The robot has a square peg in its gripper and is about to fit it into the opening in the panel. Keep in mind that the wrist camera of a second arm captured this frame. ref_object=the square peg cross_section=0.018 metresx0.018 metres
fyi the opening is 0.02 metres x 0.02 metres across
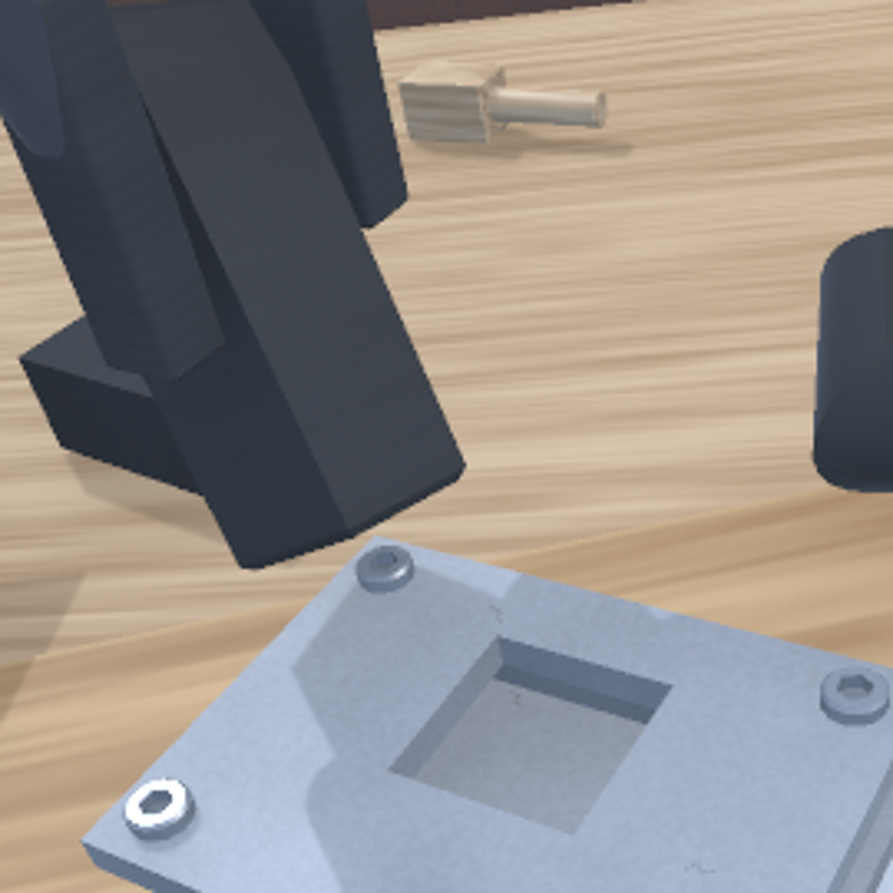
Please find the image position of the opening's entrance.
[532, 727]
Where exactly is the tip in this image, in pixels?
[357, 525]
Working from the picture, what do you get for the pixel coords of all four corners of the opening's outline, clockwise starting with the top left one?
[496, 635], [673, 685], [573, 835], [387, 770]
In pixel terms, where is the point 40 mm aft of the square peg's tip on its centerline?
[171, 134]
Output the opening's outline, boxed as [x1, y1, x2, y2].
[387, 635, 673, 835]
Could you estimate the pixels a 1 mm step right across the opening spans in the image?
10.6
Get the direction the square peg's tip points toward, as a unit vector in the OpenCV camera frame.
[0.39, 0.88, 0.27]
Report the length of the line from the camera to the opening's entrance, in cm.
12.4 cm
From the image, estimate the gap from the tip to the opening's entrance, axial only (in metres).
0.009 m
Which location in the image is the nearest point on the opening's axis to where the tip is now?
[516, 654]
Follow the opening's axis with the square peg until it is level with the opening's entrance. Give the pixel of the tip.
[378, 595]
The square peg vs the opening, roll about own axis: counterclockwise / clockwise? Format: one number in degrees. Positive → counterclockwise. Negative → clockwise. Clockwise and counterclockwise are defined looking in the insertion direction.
-1
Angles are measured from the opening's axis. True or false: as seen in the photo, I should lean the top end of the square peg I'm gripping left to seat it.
False
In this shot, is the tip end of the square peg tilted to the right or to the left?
It's tilted to the right.
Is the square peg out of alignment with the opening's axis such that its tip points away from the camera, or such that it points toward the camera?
toward
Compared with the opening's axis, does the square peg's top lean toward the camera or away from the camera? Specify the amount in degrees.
away, 30°
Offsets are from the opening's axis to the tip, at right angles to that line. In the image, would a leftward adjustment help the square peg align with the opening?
No
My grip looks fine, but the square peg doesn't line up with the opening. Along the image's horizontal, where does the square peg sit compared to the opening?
To the left of it.
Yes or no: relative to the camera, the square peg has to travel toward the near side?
Yes
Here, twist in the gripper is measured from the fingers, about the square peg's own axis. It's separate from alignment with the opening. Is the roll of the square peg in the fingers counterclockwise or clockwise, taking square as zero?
counterclockwise
